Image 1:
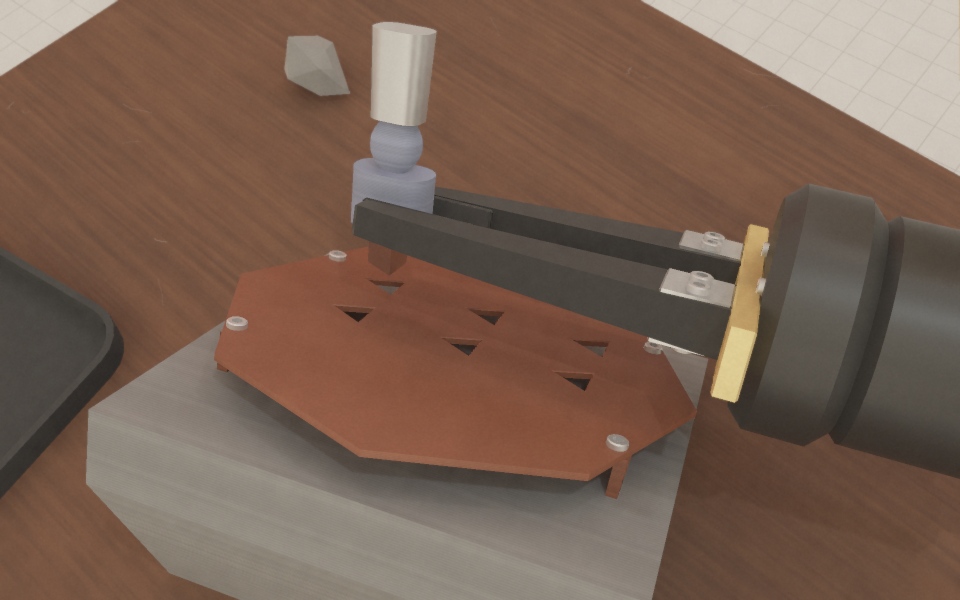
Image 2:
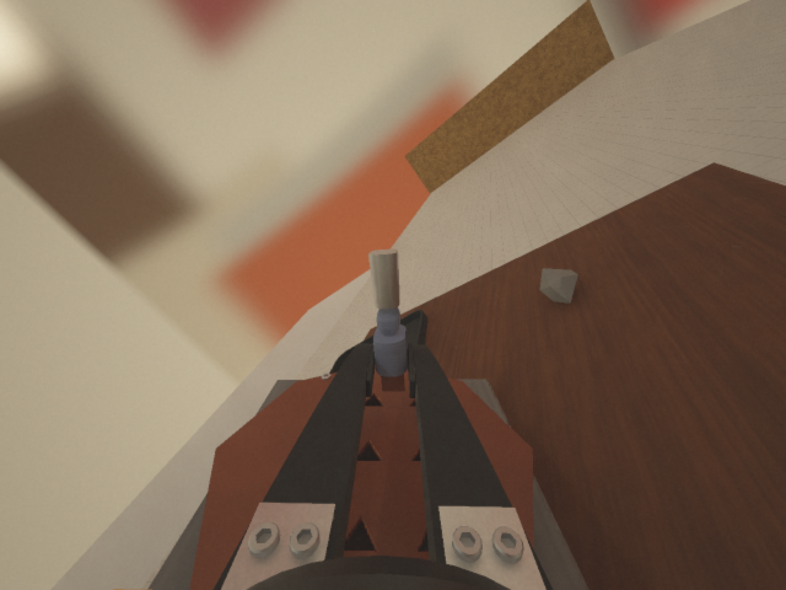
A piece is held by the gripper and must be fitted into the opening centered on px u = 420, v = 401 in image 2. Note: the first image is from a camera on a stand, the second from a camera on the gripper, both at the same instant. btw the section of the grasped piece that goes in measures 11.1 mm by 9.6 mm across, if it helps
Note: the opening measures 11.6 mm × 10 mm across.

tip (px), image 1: [387, 267]
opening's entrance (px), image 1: [387, 284]
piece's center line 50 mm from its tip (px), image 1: [400, 93]
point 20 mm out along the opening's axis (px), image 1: [397, 222]
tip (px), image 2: [394, 387]
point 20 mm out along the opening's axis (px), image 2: [420, 367]
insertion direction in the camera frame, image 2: [0.01, 0.94, 0.33]
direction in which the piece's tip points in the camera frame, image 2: [0.07, 0.96, 0.27]
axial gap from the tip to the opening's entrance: 11 mm
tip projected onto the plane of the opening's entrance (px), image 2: [394, 406]
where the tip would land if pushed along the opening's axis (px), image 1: [382, 302]
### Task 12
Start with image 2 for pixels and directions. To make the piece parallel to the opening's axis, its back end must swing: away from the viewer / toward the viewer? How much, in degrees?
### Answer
toward, 3 degrees
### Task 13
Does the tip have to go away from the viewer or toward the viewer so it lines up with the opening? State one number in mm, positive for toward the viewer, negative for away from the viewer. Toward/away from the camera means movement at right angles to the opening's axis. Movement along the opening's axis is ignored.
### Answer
-4
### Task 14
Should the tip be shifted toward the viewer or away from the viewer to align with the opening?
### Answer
away
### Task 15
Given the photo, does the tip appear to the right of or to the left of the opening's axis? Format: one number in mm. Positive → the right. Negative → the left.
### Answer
-13
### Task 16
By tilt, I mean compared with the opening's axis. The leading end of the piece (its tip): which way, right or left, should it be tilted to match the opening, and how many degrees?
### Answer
Left, 4°
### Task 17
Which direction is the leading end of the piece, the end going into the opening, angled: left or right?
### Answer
right
